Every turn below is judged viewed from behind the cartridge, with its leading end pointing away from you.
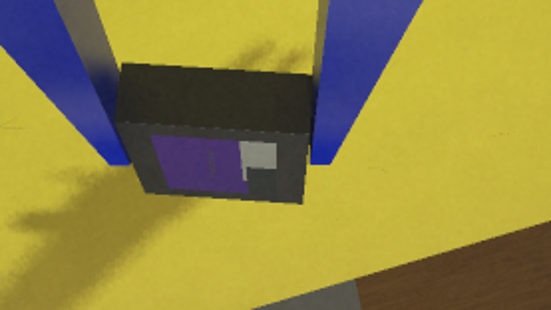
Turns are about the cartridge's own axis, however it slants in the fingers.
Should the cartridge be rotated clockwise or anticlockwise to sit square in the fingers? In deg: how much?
4° anticlockwise

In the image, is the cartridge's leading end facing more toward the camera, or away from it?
Away

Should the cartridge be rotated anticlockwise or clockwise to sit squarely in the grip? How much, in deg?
4° anticlockwise
